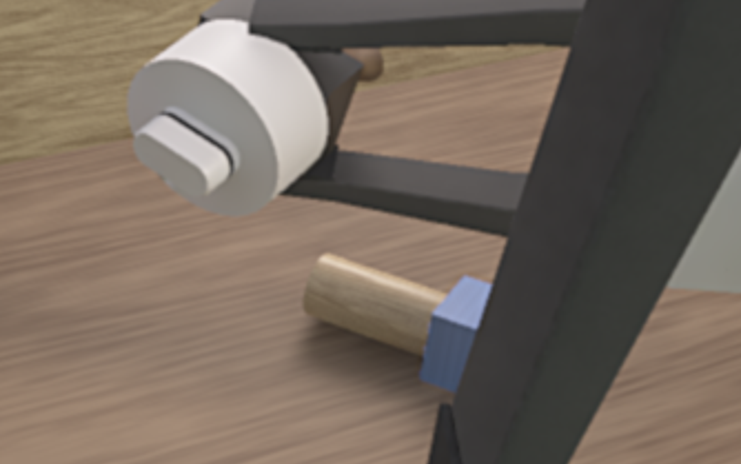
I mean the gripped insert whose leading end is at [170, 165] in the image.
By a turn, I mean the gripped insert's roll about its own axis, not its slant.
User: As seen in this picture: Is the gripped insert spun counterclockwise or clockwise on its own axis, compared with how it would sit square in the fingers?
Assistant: clockwise
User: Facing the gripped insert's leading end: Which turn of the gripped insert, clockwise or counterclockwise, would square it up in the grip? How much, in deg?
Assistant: counterclockwise, 15 degrees
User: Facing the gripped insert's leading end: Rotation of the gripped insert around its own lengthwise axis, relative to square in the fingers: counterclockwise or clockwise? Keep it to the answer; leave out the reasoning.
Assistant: clockwise
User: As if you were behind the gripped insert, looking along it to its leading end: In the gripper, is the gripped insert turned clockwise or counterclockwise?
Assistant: counterclockwise
